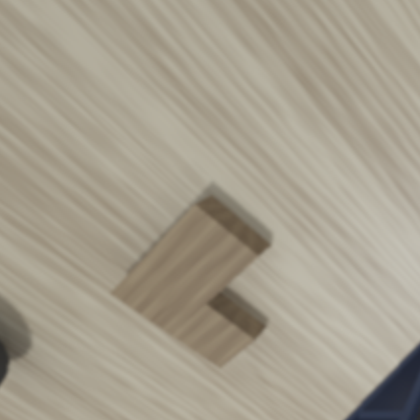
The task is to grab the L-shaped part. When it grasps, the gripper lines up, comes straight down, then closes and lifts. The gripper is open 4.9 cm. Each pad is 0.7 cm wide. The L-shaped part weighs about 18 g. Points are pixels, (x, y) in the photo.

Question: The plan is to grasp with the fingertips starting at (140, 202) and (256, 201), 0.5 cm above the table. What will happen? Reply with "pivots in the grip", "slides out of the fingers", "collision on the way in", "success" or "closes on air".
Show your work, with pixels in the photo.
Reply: Way in: clear.
The fingers overlap it by 0.5 cm from their tips.
They meet a corner or a slope.
That's too steep for friction to hold.
Answer: slides out of the fingers
